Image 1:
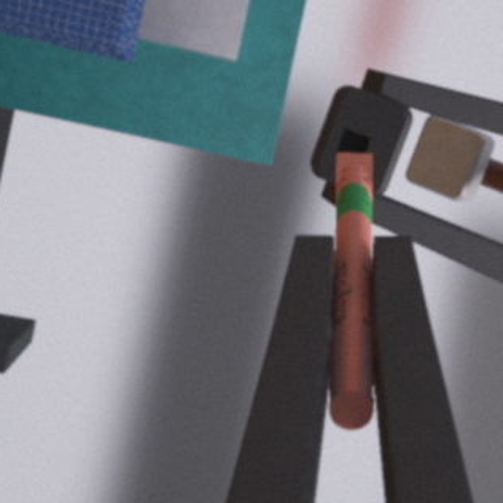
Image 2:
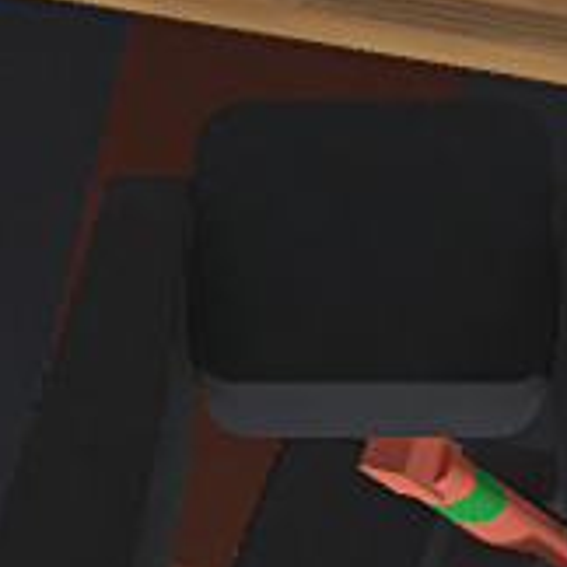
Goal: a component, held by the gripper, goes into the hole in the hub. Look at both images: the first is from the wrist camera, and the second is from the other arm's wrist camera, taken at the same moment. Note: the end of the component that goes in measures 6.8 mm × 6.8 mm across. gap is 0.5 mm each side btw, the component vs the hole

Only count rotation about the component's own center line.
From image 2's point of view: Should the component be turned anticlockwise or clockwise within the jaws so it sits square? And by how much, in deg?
0.0°
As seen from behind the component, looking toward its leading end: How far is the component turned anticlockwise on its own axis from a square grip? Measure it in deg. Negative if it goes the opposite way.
0.0
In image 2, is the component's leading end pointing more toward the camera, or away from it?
Toward
